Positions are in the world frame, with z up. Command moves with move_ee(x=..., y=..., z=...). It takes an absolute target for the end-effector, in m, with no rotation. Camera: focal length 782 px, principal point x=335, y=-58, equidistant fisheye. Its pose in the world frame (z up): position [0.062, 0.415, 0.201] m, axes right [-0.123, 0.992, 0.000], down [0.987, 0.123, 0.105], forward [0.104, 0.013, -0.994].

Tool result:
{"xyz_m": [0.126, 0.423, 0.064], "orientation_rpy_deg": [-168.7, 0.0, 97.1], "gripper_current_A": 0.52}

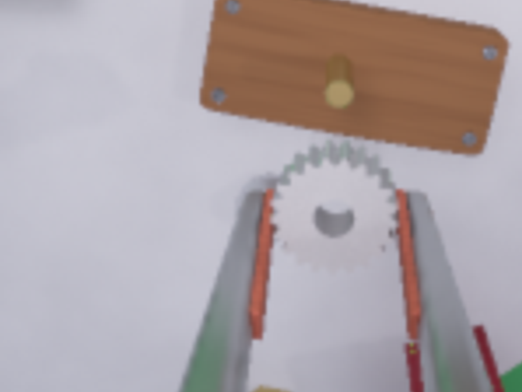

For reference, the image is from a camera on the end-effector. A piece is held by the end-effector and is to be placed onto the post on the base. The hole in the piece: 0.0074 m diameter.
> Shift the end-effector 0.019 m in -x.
move_ee(x=0.107, y=0.423, z=0.064)
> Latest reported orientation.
[-168.7, 0.0, 97.1]
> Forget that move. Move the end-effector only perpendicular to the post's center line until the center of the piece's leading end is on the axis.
move_ee(x=0.119, y=0.423, z=0.064)
